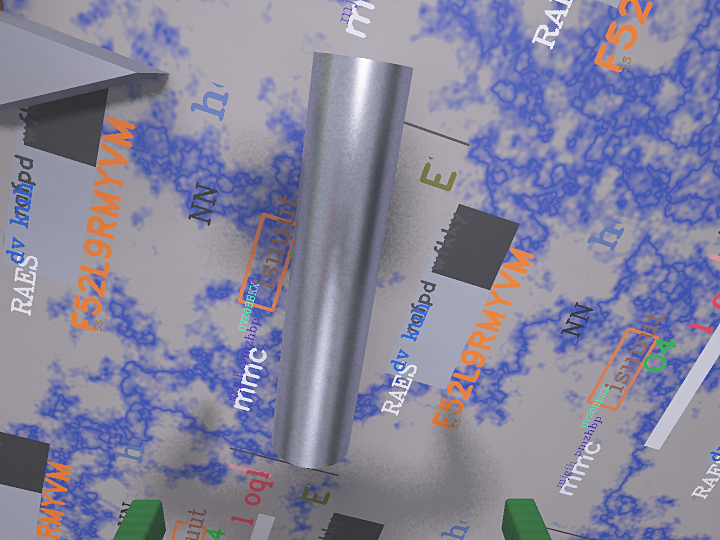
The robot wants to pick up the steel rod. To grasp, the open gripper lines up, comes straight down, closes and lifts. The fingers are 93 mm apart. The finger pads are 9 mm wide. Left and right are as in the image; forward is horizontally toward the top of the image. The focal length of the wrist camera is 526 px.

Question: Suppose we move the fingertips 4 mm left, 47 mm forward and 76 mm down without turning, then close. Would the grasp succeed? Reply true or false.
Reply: true

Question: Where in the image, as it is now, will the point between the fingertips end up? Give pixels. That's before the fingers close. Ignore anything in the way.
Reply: (326, 262)
